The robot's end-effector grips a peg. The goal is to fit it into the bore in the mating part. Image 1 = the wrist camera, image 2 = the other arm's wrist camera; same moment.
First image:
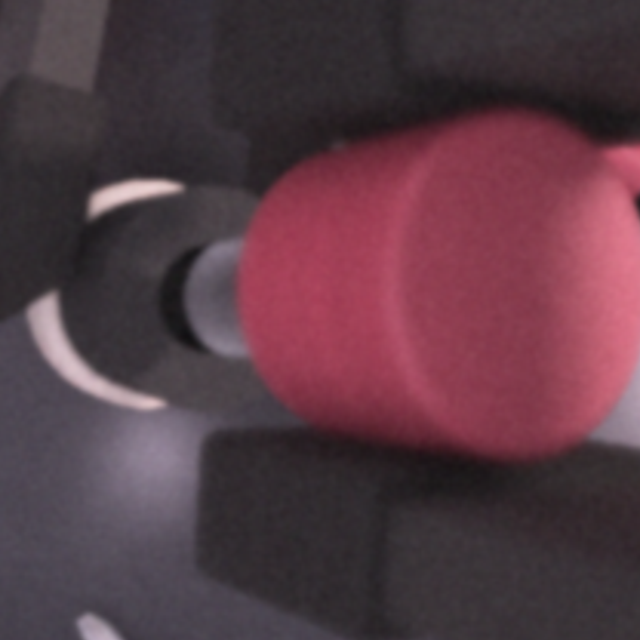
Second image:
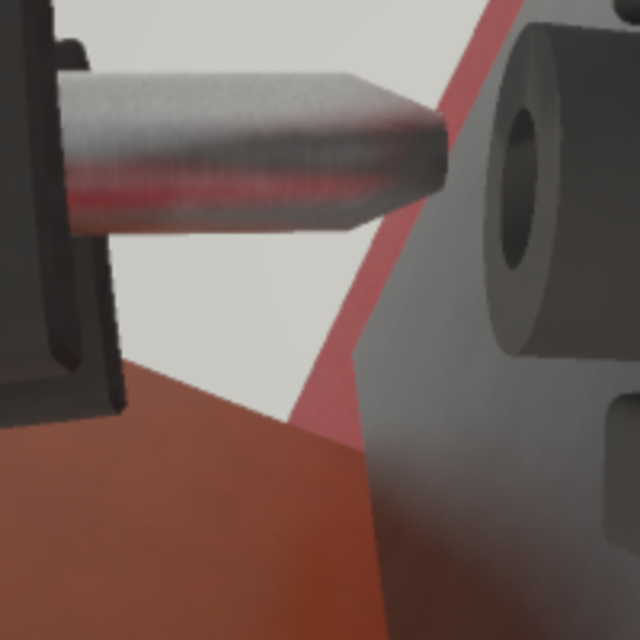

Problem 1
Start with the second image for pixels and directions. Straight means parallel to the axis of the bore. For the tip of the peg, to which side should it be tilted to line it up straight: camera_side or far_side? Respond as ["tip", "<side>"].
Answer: ["tip", "camera_side"]

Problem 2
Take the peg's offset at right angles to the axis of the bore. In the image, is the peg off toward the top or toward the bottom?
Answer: Top

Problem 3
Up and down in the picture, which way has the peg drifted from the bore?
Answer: Up

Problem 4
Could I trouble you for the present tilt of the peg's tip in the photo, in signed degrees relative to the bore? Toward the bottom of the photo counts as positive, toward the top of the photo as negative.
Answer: -4.3°
